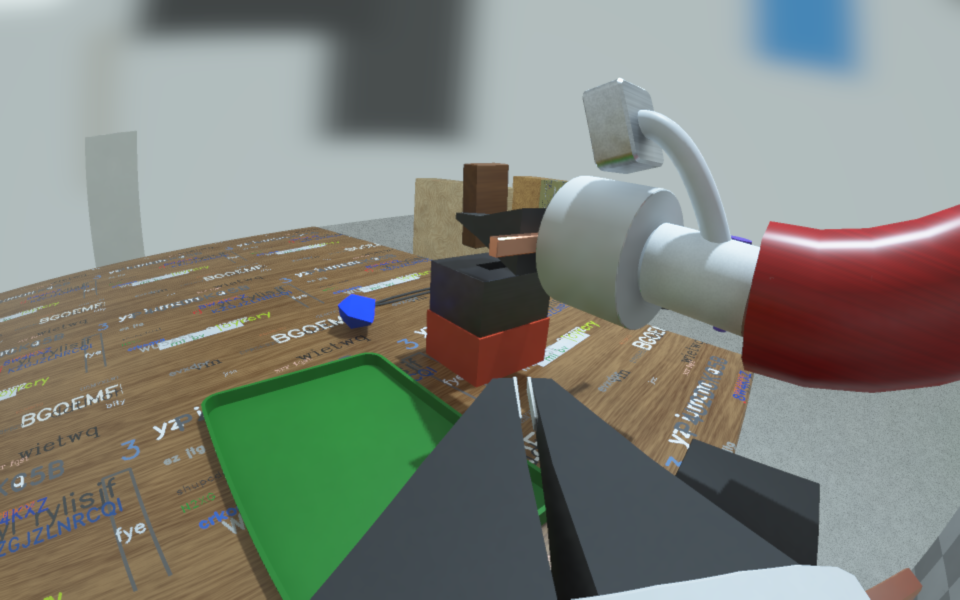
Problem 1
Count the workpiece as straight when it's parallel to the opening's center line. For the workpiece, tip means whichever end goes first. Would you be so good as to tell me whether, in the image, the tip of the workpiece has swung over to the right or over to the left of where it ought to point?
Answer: It has swung 2° over to the right.
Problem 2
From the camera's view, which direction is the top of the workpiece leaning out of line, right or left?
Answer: Left
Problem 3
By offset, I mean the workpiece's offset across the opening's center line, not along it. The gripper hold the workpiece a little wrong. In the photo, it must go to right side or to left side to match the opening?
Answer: Right side
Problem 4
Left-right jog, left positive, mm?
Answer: -11 mm
